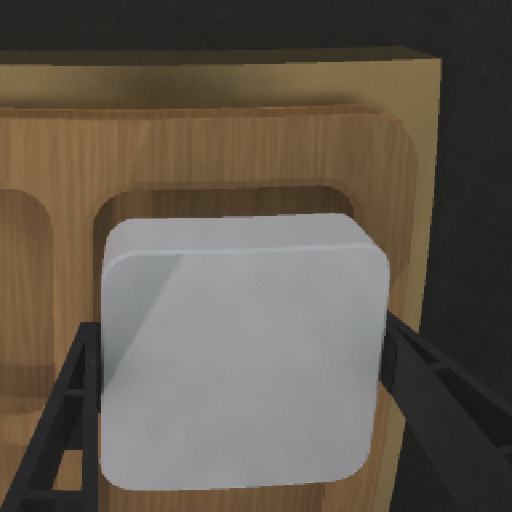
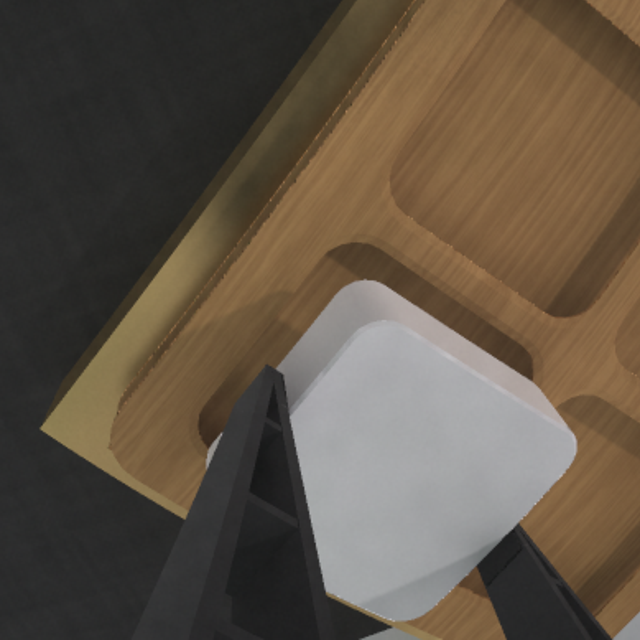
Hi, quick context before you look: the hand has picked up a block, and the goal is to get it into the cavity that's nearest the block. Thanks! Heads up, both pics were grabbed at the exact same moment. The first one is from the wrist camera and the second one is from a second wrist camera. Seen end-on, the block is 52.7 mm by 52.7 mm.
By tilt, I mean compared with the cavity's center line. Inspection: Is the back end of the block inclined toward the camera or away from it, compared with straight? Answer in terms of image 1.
The back end is inclined 2° toward the camera.
